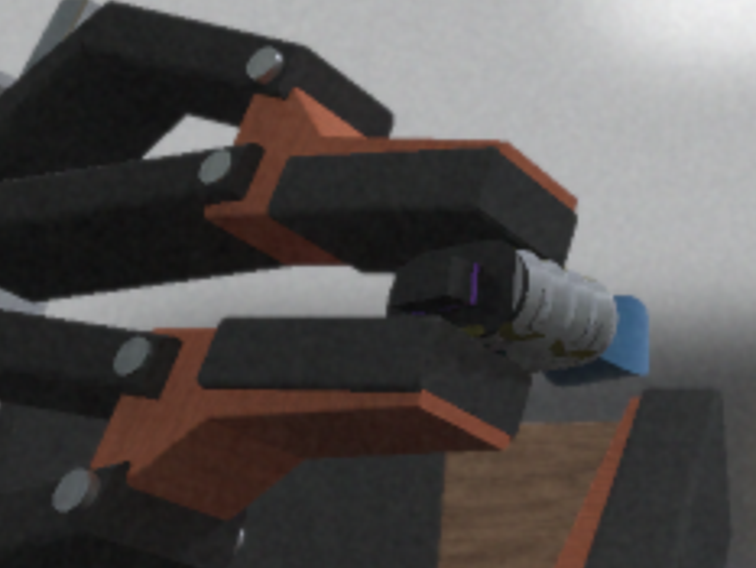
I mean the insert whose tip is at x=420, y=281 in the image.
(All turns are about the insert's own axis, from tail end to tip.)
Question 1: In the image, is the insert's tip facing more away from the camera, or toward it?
Toward
